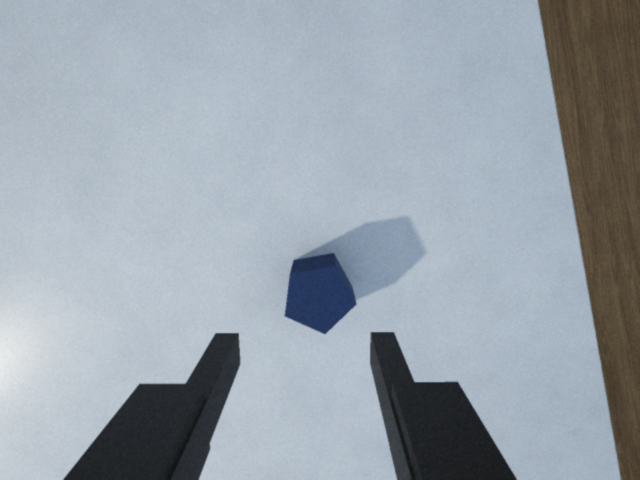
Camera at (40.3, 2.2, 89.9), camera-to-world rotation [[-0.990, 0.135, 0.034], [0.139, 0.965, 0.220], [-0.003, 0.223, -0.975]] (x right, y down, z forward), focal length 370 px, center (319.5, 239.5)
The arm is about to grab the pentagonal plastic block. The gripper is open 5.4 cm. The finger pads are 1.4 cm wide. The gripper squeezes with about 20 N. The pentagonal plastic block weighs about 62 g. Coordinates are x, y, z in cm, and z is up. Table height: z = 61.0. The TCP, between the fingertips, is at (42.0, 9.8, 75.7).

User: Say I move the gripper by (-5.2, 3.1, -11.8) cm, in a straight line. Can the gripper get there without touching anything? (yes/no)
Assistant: no
